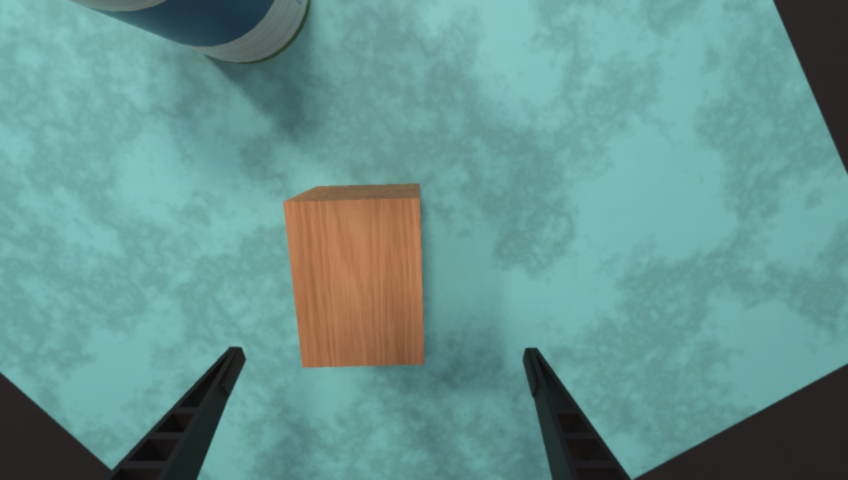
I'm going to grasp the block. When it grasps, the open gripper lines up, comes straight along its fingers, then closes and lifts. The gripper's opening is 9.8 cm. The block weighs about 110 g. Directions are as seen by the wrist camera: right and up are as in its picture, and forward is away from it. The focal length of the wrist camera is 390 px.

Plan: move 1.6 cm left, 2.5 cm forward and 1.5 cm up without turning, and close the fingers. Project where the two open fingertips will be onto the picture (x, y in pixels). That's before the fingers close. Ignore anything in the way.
(232, 299) and (469, 300)

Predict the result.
It's held firmly, and lifts cleanly.

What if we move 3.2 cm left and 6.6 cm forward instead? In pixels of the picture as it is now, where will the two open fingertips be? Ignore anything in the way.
(241, 316) and (430, 316)

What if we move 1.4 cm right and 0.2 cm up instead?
(285, 346) and (563, 347)

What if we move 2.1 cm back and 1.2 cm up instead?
(211, 332) and (541, 333)

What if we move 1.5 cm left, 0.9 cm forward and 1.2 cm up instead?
(216, 313) and (478, 314)
